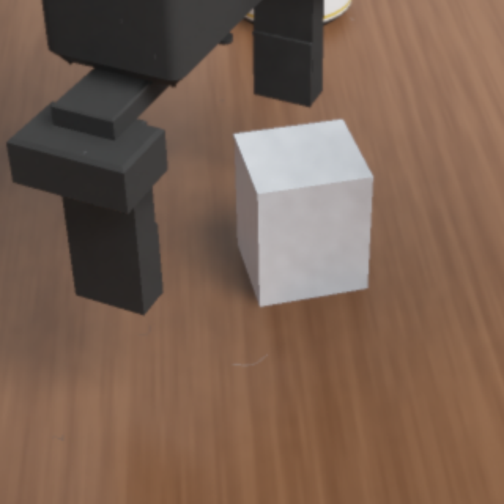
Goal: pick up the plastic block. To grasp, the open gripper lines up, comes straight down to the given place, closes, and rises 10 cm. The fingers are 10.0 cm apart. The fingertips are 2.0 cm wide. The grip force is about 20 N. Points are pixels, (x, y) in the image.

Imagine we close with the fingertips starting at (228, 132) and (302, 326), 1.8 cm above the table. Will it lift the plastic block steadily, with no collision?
Yes
